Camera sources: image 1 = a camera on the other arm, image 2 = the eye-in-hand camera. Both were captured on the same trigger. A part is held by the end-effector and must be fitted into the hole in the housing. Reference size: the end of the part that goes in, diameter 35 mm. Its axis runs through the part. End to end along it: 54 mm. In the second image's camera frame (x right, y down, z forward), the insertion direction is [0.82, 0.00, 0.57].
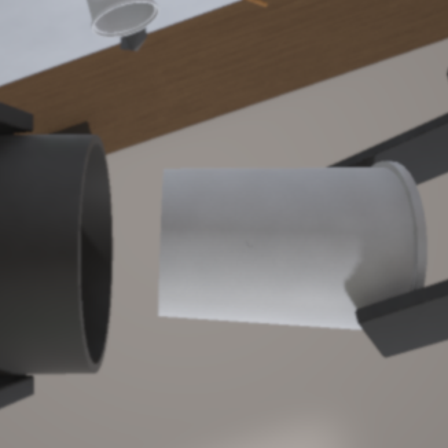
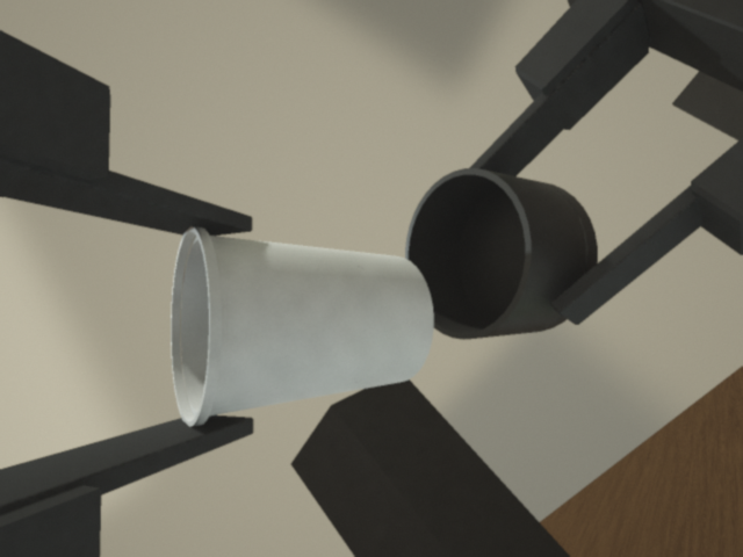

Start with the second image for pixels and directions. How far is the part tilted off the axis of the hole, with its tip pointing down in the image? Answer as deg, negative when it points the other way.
1
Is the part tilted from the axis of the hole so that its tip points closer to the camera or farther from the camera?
closer
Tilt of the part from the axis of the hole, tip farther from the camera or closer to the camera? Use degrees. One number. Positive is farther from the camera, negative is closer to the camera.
-2
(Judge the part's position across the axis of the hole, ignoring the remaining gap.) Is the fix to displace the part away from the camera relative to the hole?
No
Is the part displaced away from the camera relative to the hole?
Yes
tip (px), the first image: [161, 241]
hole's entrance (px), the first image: [99, 251]
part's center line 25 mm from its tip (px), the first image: [265, 245]
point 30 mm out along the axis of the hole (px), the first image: [251, 250]
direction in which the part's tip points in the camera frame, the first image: [-1.00, -0.03, -0.03]
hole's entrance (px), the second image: [458, 254]
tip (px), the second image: [392, 318]
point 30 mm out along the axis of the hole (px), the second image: [366, 250]
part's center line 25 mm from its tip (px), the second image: [311, 320]
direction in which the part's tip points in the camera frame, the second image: [0.84, 0.02, 0.54]
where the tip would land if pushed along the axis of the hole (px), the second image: [424, 316]
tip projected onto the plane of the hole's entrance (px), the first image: [112, 242]
